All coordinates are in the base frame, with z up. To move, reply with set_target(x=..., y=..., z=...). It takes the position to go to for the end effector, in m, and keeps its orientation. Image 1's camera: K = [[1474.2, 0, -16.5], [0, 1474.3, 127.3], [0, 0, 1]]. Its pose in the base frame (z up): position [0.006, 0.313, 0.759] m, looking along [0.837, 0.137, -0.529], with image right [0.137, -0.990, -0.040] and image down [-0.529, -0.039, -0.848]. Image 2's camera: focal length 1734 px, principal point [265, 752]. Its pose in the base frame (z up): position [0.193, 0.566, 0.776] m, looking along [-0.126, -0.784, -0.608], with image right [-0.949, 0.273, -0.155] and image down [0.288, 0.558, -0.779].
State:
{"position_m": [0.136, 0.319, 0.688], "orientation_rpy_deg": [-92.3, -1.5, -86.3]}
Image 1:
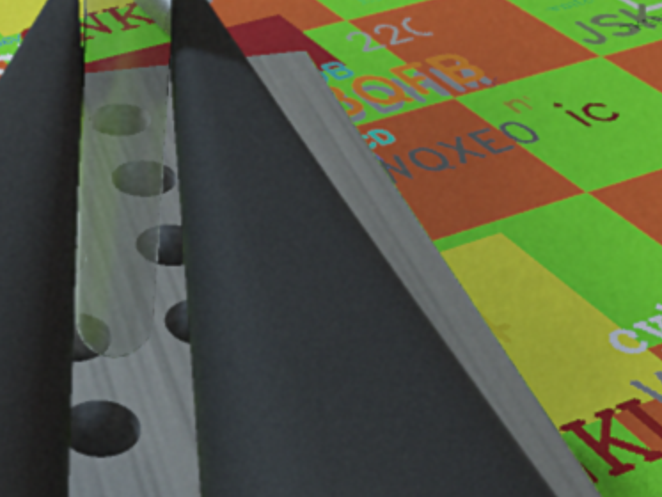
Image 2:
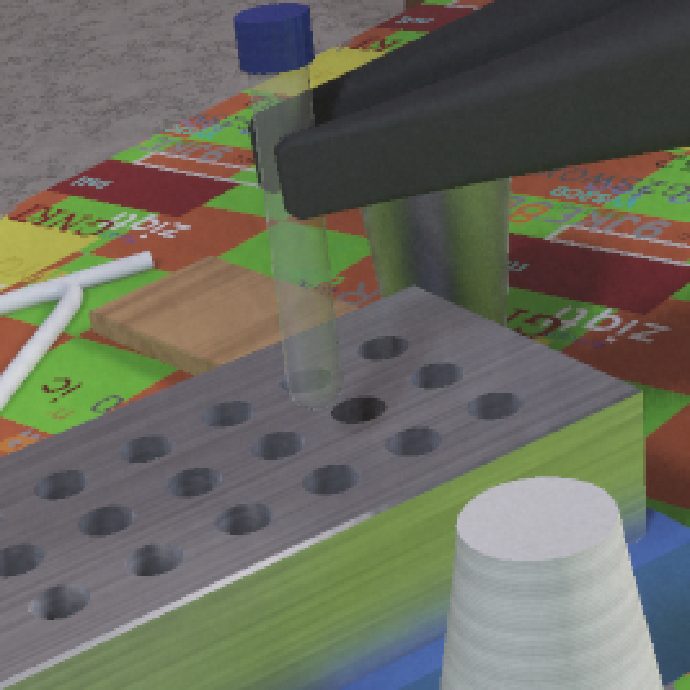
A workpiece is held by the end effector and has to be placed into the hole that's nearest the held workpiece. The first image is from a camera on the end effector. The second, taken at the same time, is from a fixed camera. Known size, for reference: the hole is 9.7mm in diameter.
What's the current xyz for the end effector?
[0.136, 0.319, 0.688]
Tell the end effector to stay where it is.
set_target(x=0.136, y=0.319, z=0.688)
